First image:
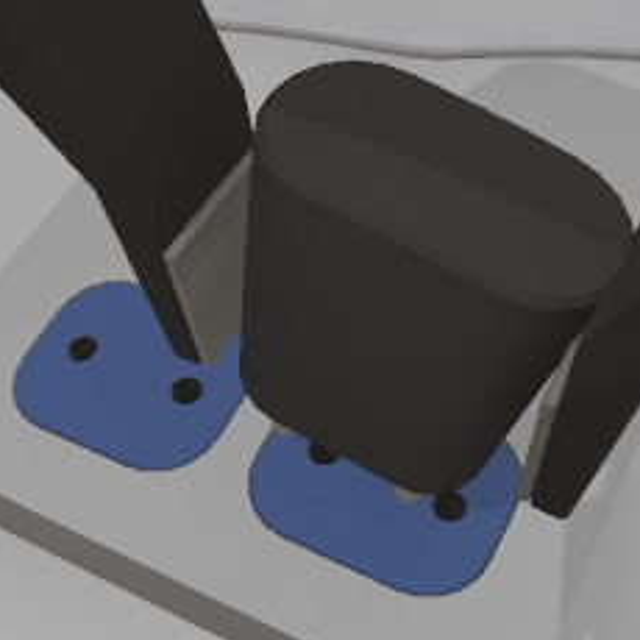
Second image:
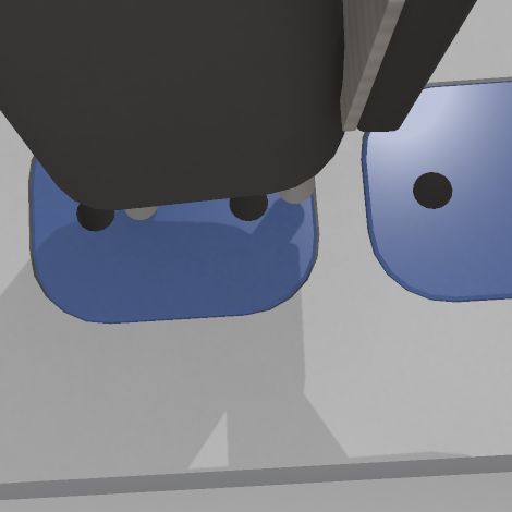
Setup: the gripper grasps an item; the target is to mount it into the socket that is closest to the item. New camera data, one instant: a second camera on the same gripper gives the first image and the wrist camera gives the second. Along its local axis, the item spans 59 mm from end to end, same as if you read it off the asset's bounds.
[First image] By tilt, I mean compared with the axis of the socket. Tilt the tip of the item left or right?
Right
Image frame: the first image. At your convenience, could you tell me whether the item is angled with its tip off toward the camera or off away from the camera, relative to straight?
Away
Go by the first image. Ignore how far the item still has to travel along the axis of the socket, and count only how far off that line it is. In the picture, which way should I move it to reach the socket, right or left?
right
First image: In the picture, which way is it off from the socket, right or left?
left
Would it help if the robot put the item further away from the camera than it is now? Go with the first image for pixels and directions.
No
